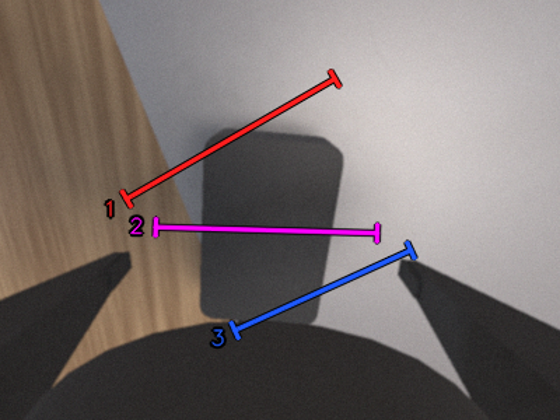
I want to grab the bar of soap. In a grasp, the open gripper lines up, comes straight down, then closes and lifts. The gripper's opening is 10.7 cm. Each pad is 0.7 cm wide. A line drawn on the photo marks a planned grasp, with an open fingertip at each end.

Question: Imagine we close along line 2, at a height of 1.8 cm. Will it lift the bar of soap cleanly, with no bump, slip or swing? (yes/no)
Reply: yes
